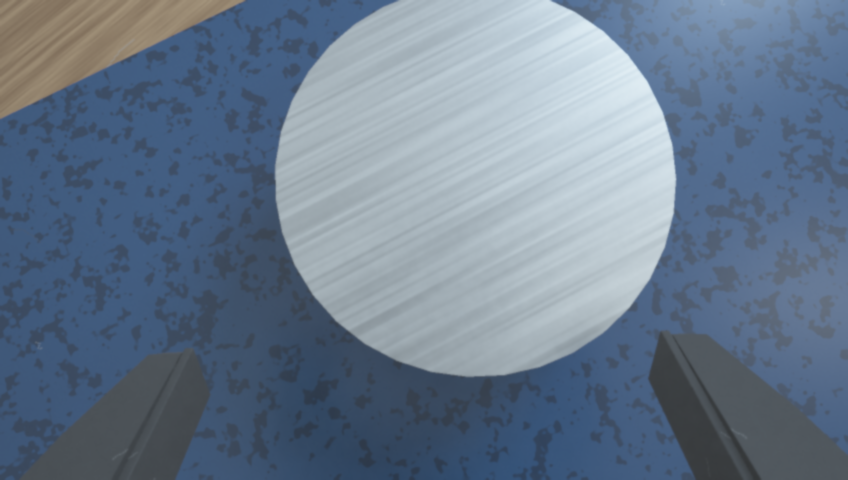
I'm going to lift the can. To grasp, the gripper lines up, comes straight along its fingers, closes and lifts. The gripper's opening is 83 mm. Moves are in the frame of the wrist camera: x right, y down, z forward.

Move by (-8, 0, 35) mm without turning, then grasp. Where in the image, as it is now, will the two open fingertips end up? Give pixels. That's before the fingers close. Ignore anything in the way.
(226, 336) and (559, 323)

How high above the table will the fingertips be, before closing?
12 mm

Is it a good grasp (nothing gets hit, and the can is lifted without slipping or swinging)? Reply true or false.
false
